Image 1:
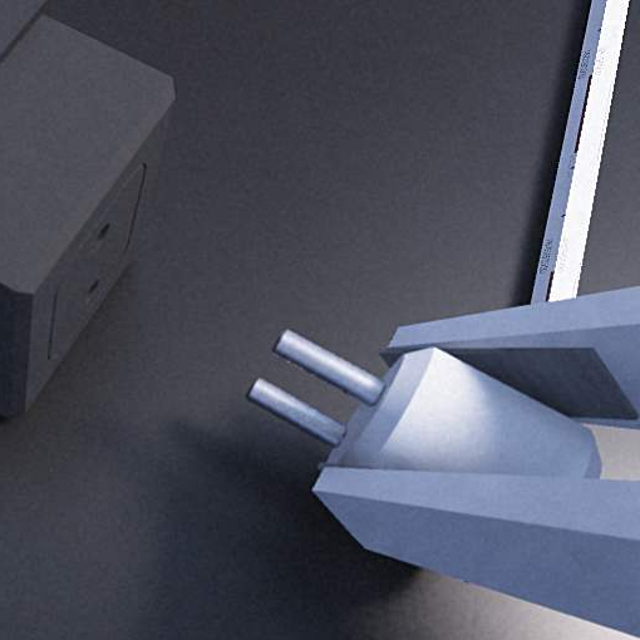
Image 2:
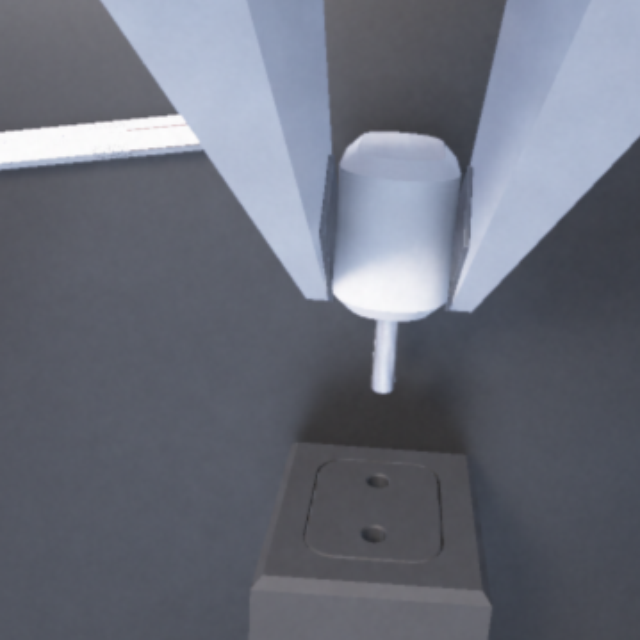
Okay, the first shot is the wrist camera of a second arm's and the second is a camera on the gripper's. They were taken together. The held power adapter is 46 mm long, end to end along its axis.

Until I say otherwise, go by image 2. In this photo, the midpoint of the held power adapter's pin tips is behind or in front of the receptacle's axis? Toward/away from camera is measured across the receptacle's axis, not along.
Behind

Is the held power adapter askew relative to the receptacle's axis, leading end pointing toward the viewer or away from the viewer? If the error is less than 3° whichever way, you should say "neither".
neither
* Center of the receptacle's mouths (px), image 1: [95, 267]
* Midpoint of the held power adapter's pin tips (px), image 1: [263, 364]
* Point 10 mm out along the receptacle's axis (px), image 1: [147, 296]
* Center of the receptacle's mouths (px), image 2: [376, 505]
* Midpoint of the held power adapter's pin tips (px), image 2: [384, 368]
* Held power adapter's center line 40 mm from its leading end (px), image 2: [399, 178]
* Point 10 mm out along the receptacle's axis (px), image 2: [379, 465]
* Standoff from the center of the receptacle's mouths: 31.5 mm
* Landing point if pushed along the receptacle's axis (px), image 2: [373, 498]
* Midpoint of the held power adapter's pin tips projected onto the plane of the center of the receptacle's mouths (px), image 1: [96, 271]
